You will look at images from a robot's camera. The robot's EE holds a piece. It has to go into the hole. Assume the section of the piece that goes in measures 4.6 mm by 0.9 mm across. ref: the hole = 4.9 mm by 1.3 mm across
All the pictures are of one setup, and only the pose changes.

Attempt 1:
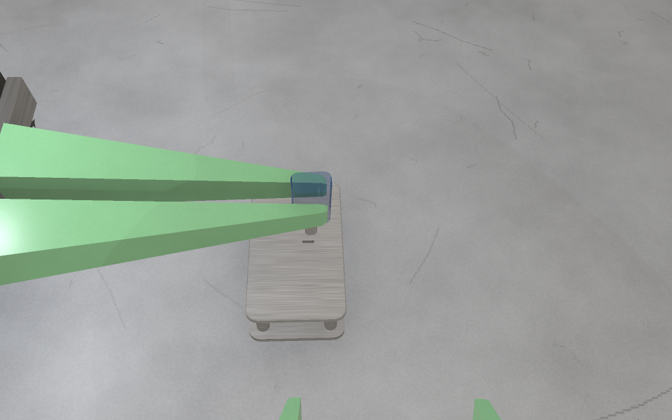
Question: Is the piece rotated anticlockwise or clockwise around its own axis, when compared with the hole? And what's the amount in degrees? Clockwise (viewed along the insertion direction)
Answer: Anticlockwise, 3°

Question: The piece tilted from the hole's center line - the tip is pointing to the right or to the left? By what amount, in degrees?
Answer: 0°

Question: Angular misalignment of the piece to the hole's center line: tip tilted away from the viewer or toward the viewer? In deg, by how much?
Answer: Away, 7°

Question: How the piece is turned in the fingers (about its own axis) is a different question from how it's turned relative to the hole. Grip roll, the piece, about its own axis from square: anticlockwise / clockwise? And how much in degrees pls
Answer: Anticlockwise, 3°
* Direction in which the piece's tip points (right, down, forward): [-0.04, 0.51, 0.86]

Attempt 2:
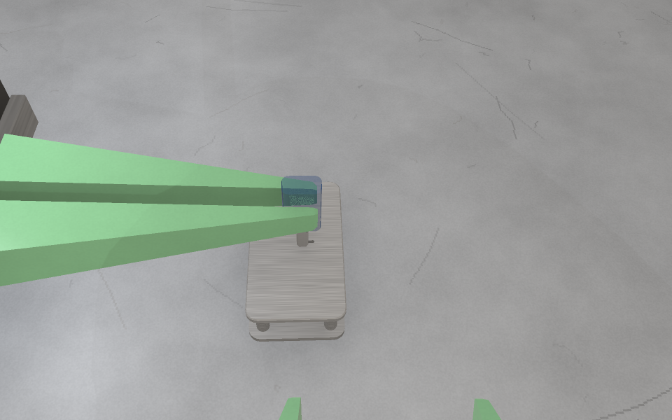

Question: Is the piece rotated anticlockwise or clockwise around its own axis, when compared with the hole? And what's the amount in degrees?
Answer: 0°

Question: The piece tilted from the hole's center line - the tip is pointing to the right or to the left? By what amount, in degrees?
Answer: 0°

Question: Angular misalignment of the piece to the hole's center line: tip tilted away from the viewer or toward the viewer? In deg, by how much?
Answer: Toward, 1°

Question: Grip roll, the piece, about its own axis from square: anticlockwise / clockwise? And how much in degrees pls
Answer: 0°
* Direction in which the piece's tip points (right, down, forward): [-0.04, 0.61, 0.79]

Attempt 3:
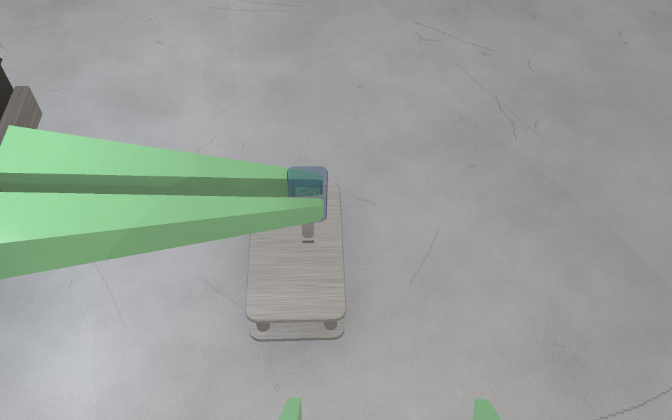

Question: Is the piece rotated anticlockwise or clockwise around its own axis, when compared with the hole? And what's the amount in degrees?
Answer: 0°

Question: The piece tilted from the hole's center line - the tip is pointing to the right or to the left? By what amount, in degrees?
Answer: 0°

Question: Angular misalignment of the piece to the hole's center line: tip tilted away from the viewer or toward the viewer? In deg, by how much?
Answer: 0°

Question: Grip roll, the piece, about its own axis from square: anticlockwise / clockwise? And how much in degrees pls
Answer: 0°
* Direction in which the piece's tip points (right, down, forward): [-0.03, 0.60, 0.80]

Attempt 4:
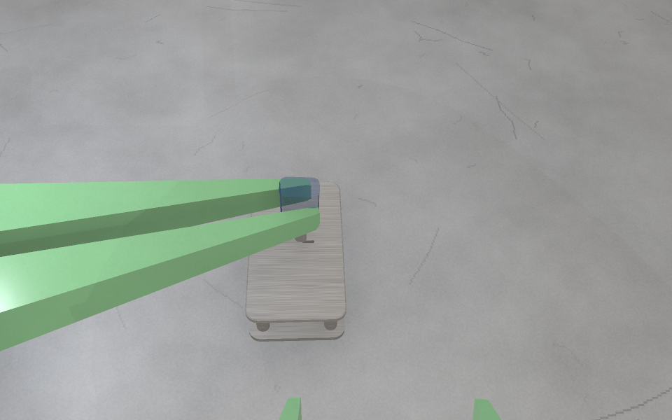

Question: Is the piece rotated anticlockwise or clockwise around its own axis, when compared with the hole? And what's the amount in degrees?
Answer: Clockwise, 3°

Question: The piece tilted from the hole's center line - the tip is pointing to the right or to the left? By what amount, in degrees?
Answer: 0°

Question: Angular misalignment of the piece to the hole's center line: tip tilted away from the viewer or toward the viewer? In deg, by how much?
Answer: Away, 4°

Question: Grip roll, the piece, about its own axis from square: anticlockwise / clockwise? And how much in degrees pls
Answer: Clockwise, 16°
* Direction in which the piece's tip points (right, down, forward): [-0.04, 0.55, 0.84]

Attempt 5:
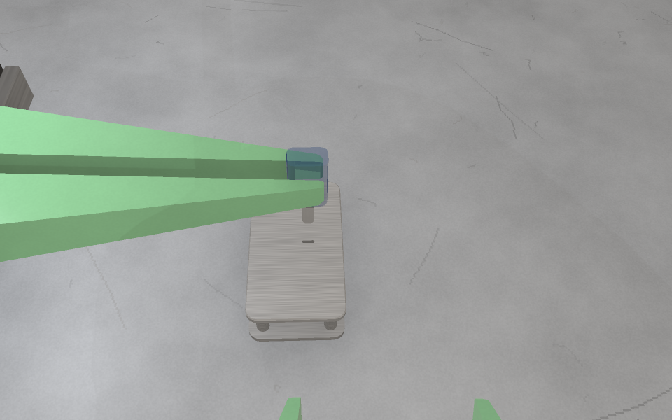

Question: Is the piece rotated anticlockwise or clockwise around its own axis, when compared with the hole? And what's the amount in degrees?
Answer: 0°

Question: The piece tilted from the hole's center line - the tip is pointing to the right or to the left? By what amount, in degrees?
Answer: 0°

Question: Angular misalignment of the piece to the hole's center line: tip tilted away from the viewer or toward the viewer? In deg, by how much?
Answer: 0°

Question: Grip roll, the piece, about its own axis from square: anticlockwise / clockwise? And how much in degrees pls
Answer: 0°
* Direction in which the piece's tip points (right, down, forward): [-0.03, 0.60, 0.80]

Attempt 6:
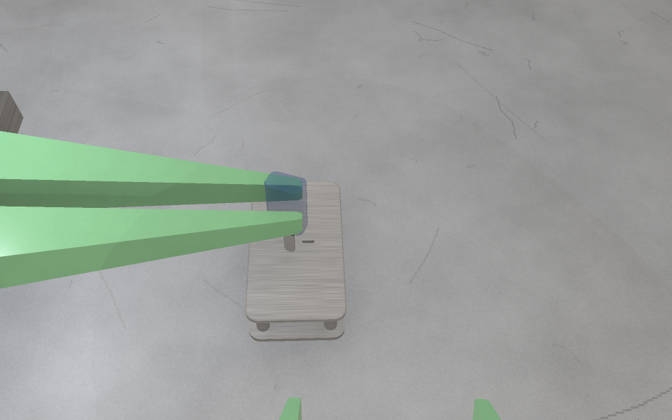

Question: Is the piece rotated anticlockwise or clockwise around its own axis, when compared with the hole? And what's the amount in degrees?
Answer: Clockwise, 21°

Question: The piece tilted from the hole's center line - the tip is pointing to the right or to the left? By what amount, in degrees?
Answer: 0°

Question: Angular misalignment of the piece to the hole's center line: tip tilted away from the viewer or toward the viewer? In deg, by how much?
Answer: Toward, 6°

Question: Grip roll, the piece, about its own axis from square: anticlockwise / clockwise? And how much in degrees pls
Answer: Clockwise, 21°
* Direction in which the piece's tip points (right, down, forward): [-0.01, 0.68, 0.73]

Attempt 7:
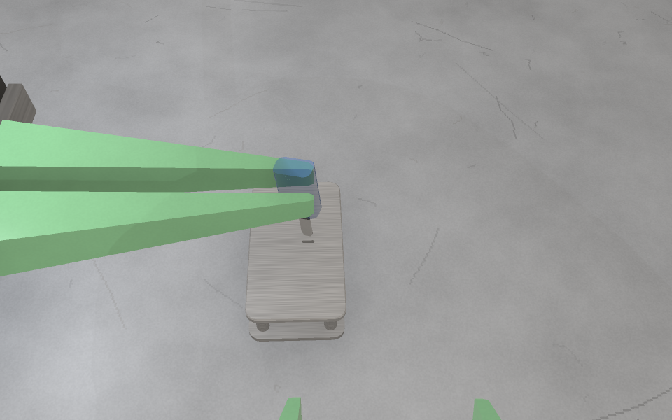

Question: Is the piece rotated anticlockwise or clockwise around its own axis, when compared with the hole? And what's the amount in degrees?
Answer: Clockwise, 20°

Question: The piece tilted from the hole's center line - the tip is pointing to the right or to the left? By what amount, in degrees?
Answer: Right, 7°

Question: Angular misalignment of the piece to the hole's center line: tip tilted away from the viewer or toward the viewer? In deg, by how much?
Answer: Toward, 5°

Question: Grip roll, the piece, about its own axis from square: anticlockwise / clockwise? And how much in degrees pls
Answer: Clockwise, 19°
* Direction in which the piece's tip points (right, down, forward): [0.10, 0.66, 0.74]

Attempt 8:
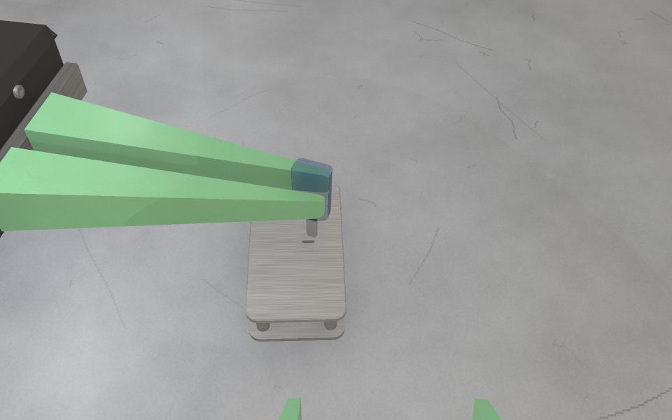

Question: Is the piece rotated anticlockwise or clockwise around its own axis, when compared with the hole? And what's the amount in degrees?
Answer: Clockwise, 21°

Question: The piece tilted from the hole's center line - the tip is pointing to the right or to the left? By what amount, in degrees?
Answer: 0°

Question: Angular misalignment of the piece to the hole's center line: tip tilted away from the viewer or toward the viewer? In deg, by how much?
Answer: Toward, 4°

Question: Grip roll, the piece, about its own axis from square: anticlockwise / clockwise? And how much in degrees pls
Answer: Clockwise, 11°
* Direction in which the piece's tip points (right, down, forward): [-0.03, 0.66, 0.75]
